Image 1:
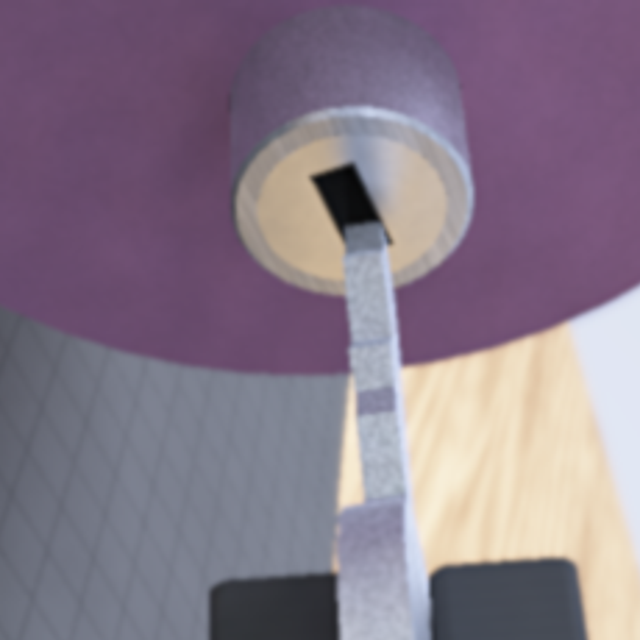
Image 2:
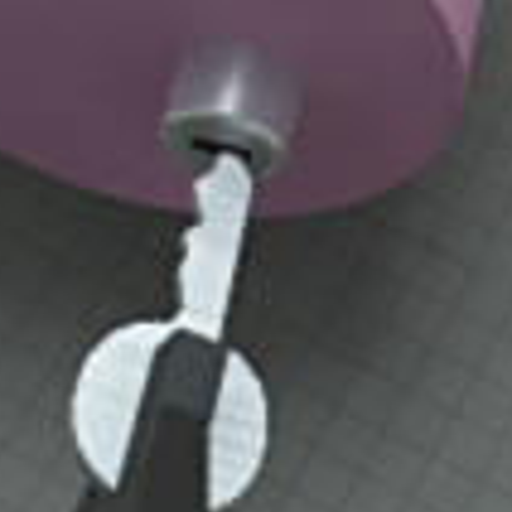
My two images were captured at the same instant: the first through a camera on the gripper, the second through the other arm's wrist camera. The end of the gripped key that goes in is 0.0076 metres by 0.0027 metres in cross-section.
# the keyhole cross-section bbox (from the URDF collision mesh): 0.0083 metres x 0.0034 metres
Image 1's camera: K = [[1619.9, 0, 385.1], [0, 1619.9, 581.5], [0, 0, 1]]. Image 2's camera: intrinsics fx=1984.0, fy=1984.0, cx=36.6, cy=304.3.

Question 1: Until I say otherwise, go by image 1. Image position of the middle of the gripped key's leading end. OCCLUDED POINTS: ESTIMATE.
[365, 236]

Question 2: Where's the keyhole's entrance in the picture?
[352, 210]

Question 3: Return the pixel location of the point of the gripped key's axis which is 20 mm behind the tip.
[383, 455]

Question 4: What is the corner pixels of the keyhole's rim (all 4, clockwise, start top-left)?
[308, 175], [354, 160], [394, 243], [350, 257]

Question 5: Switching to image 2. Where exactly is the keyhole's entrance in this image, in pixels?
[220, 149]

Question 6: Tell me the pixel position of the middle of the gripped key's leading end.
[226, 159]

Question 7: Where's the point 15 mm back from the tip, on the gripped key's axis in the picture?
[205, 254]

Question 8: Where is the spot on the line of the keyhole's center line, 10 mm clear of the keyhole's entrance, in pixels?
[203, 210]

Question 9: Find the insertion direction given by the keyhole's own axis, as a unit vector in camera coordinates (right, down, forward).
[0.27, -0.86, 0.44]

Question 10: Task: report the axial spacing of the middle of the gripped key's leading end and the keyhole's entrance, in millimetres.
1.7

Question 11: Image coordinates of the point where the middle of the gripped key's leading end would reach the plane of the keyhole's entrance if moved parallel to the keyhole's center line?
[229, 149]

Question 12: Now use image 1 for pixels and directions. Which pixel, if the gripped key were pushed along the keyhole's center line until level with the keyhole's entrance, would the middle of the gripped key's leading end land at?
[364, 220]

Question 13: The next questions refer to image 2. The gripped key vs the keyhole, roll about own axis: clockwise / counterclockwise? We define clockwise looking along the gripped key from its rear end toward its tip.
clockwise

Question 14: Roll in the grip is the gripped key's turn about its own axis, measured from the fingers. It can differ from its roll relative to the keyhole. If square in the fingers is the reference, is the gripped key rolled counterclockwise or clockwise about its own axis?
counterclockwise

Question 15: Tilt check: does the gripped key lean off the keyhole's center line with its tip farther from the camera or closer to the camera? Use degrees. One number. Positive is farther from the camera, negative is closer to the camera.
0

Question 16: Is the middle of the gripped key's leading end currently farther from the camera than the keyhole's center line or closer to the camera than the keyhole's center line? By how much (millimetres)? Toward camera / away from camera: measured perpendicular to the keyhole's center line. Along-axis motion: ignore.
0.5 mm closer

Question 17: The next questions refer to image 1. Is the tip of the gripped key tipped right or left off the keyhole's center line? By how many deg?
1 degree left
